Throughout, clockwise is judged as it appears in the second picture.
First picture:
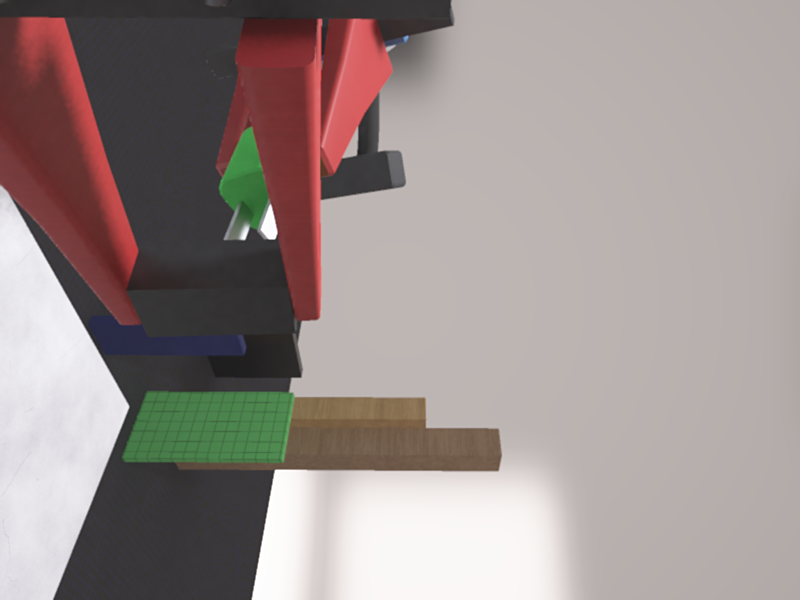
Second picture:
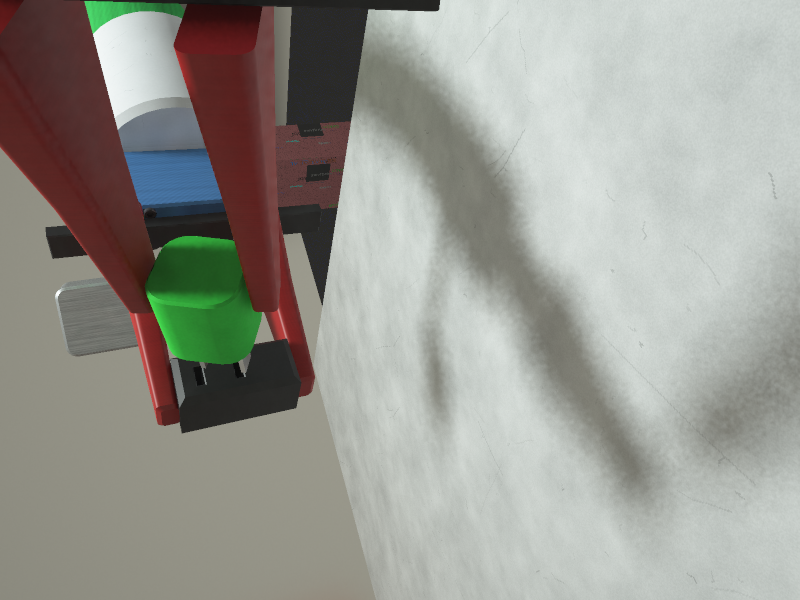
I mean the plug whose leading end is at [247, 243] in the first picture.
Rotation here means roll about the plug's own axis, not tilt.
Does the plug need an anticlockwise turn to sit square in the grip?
yes
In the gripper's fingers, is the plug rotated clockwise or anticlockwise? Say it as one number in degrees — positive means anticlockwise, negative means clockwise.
-9
